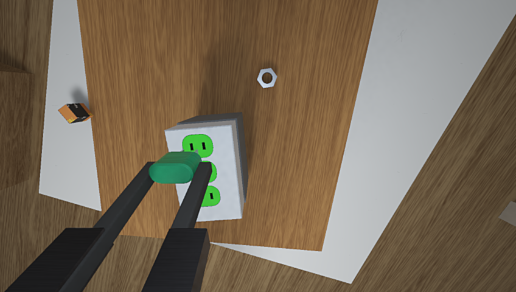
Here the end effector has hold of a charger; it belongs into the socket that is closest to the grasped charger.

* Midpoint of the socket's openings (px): (197, 146)
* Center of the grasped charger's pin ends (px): (190, 152)
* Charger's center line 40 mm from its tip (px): (173, 171)
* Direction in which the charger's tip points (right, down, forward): [0.00, -0.32, 0.95]
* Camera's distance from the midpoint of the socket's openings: 21.3 cm

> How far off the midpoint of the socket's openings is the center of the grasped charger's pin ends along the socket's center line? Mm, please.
Unclear from this far: probably 5 to 28 mm. A closer look would help.
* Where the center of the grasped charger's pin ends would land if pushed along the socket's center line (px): (197, 146)
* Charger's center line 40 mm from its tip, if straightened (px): (172, 167)

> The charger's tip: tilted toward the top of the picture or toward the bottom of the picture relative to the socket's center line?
Up

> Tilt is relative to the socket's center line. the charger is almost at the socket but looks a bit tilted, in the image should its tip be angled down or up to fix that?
its tip should be angled down.
